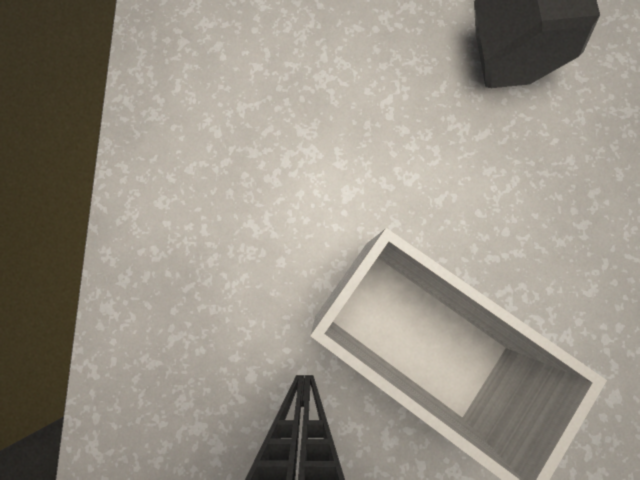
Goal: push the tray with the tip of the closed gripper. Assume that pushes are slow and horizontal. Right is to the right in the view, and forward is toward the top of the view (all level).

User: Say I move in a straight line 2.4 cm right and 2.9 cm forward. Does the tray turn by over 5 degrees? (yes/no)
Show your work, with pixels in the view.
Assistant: The push goes from (304, 378) to (354, 315).
In the view, it goes mostly up.
The center of mass is at (426, 339). Projected to the push's height, it's at (434, 344).
The push's line passes left of the center of mass.
Pushing up, left of the center of mass, turns it clockwise.
Answer: yes
